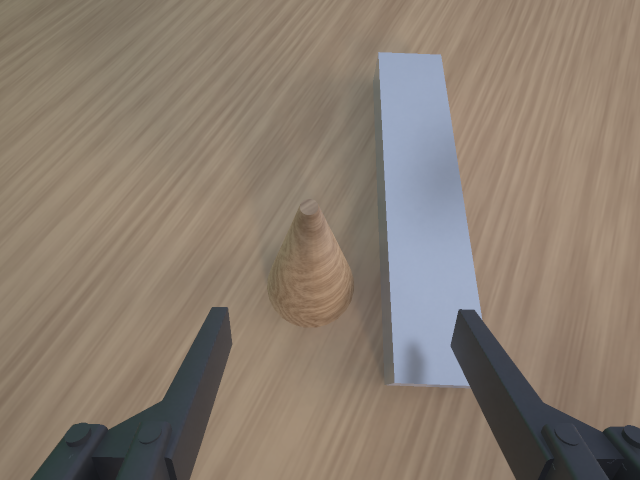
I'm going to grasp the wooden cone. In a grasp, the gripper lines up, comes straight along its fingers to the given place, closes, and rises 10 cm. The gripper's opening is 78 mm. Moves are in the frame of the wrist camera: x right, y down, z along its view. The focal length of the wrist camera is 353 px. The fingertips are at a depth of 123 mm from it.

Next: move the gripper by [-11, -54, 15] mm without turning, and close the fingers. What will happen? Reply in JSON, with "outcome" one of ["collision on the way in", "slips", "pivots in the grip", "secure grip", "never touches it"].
{"outcome": "secure grip"}
